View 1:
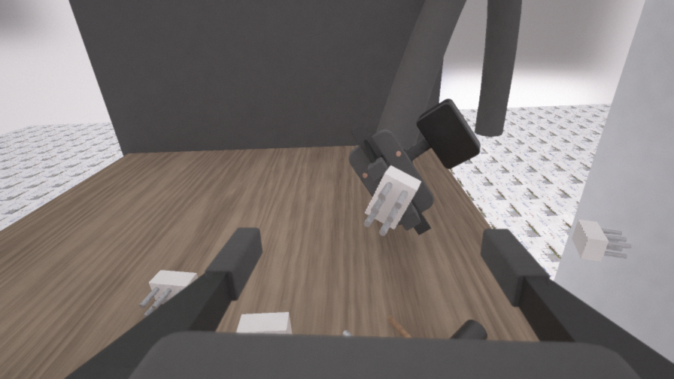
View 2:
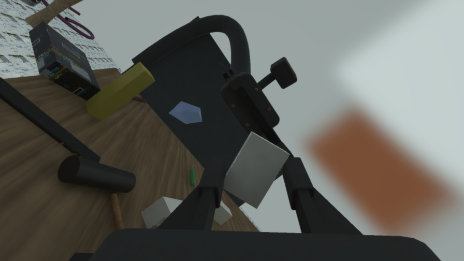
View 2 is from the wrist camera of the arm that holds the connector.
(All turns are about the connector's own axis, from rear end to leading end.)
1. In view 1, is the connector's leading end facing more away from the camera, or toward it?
toward
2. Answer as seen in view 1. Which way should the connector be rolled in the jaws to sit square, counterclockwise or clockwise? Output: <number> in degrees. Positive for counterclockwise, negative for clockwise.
-31
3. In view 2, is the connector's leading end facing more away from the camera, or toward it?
away
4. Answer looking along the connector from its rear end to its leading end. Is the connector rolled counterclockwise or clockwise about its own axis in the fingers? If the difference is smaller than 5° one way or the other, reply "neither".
clockwise
